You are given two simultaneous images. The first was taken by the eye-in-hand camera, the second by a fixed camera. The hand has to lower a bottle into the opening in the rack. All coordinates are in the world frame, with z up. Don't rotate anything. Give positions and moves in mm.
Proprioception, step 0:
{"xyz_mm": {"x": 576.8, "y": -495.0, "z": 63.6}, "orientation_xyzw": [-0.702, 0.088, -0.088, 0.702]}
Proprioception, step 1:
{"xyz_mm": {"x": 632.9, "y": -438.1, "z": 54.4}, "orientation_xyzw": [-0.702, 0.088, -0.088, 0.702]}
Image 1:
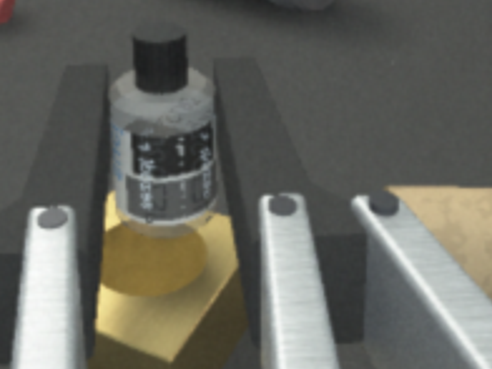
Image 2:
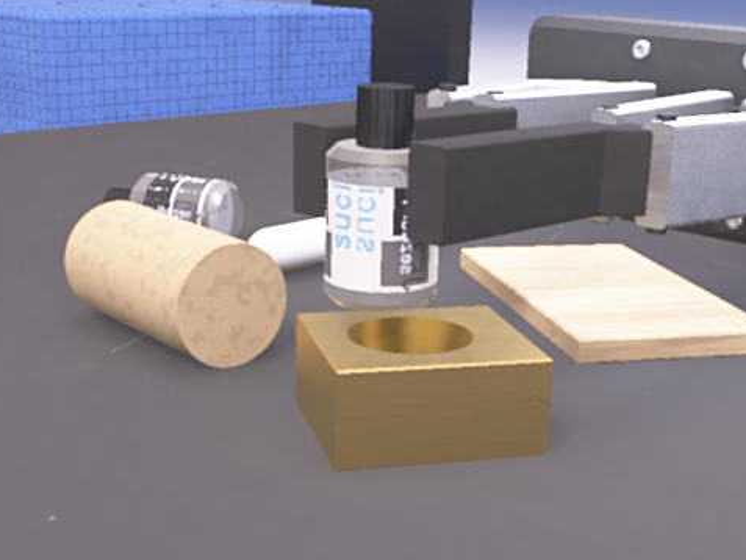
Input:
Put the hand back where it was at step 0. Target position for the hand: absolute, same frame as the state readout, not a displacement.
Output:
{"x": 576.8, "y": -495.0, "z": 63.6}

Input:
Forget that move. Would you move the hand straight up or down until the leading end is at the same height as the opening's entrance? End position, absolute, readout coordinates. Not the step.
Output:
{"x": 632.9, "y": -438.1, "z": 46.9}

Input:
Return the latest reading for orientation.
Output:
[-0.702, 0.088, -0.088, 0.702]

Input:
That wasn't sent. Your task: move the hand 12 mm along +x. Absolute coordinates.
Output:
{"x": 644.9, "y": -438.1, "z": 54.4}
